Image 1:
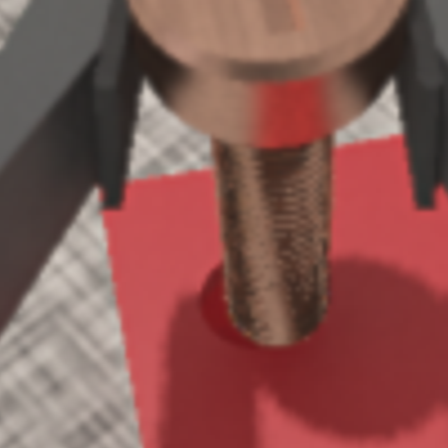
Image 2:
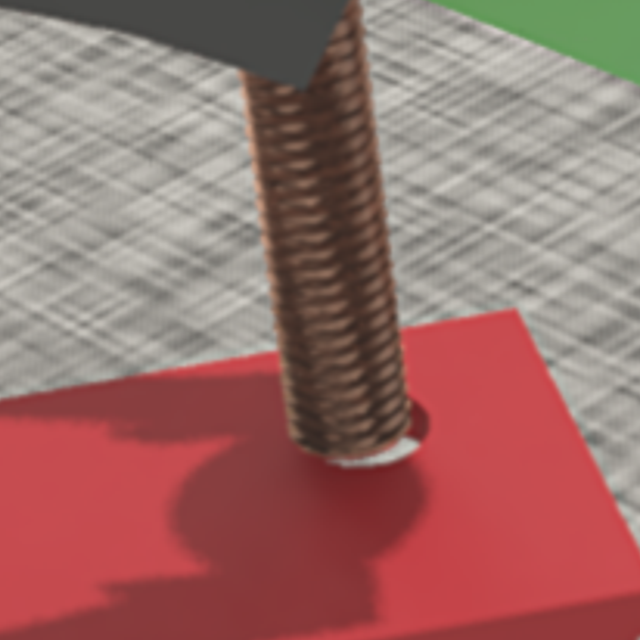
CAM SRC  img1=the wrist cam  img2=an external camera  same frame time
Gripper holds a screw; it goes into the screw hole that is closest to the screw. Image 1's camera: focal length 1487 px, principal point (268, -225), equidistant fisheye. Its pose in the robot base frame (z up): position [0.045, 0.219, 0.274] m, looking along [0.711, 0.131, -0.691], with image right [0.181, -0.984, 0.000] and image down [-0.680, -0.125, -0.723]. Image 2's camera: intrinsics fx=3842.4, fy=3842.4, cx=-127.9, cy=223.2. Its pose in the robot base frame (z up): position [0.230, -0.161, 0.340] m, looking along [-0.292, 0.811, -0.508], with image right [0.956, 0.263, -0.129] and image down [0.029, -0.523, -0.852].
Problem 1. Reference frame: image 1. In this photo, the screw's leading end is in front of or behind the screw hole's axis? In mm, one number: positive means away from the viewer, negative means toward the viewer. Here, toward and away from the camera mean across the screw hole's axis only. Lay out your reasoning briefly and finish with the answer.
Image 1: leading end at (278, 301), screw hole at (254, 299)
Image 2: leading end at (350, 429), screw hole at (363, 426)
Let g be the gap along the axis, d the offset away from image 1's camera, and s the offset to the right in image 1
s ≈ 3.8 mm
In image 1 it looks -0.5 mm out along the axis: 0.44 g + 0.9 d - 0.02 s = -0.5
In image 2 it looks -0.3 mm out along the axis: 0.83 g - 0.01 d - 0.56 s = -0.3
Solving: g = 2.2 mm, d = -1.5 mm
Answer: -1.5
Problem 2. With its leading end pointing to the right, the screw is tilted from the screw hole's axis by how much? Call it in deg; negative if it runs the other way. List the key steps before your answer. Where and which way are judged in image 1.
Leading end at (278, 301)
50 mm back along its center line: (273, 145)
If it were straight, that would be at (280, 131)
The difference has a component of 7.4 px to the left
At about 7.85 px/mm, that's 7.4 / 7.85 = 0.9 mm
Its rear end leans asin(0.9 / 50) = 1° that way, so its leading end points to the right
Answer: 1
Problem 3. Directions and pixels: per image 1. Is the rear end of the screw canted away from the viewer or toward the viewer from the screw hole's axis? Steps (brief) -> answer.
Leading end at (278, 301)
50 mm back along its center line: (273, 145)
If it were straight, that would be at (280, 131)
The difference has a component of 13.5 px toward the viewer
At about 6.57 px/mm, that's 13.5 / 6.57 = 2.1 mm
Its rear end leans asin(2.1 / 50) = 2° that way, so its leading end points away from the viewer
Answer: Toward
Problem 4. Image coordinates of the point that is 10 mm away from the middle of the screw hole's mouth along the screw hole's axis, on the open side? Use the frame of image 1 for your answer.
(253, 271)
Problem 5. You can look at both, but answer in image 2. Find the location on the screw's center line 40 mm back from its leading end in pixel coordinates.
(315, 155)
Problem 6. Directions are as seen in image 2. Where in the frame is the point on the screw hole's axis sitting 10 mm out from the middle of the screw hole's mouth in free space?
(358, 361)
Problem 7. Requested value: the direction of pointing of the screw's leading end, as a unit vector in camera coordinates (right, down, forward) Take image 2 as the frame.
[0.17, 0.86, 0.49]
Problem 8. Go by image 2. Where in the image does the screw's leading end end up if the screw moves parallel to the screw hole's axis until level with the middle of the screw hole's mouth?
(351, 443)
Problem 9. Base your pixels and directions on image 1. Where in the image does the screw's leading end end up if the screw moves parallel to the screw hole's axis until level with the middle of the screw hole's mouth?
(278, 308)
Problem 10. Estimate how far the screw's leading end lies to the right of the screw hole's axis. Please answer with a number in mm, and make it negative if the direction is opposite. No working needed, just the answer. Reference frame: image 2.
-1.6
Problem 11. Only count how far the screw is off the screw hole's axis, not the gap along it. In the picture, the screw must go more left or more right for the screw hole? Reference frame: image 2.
More right
